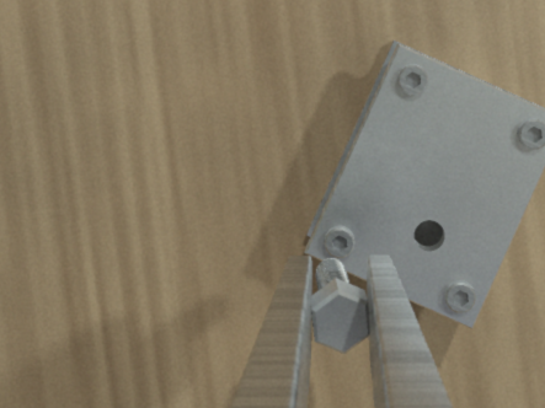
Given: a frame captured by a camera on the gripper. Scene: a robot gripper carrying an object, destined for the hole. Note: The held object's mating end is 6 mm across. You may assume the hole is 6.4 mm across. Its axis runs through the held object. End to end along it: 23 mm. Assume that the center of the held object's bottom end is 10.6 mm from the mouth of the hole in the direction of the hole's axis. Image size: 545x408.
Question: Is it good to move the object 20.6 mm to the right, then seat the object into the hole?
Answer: No. Tilt the object's back end 5° to the left, pivoting on its leading end. Then make that move, and push it straight in.
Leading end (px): [330, 272]
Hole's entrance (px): [429, 235]
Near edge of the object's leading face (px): [328, 257]
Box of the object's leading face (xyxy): [315, 257, 345, 287]
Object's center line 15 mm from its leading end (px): [337, 303]
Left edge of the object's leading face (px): [315, 275]
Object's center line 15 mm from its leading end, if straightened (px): [330, 304]
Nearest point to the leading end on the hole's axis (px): [436, 253]
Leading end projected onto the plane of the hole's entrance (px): [331, 253]
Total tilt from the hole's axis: 5°
